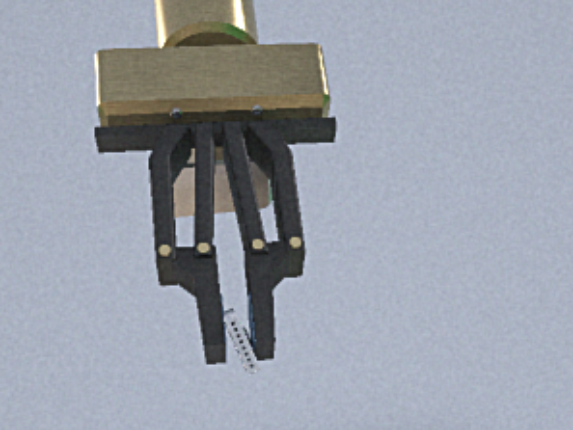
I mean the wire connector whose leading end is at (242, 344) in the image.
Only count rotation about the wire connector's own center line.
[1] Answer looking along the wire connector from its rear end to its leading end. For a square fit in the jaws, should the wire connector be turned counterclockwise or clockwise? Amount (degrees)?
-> 19° counterclockwise
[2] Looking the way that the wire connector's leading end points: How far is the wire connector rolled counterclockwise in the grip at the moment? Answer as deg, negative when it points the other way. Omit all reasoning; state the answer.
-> -19
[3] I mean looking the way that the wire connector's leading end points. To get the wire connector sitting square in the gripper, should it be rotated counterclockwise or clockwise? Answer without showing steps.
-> counterclockwise
